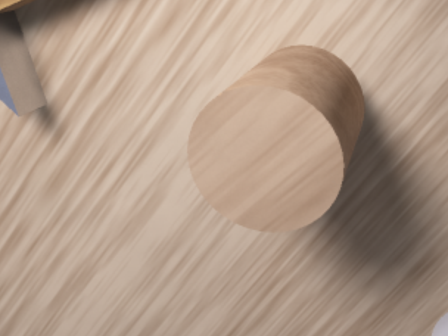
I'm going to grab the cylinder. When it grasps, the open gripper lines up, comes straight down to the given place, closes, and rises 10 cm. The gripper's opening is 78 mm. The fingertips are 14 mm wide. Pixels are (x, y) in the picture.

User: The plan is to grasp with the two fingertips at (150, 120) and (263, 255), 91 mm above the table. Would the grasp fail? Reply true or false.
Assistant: true
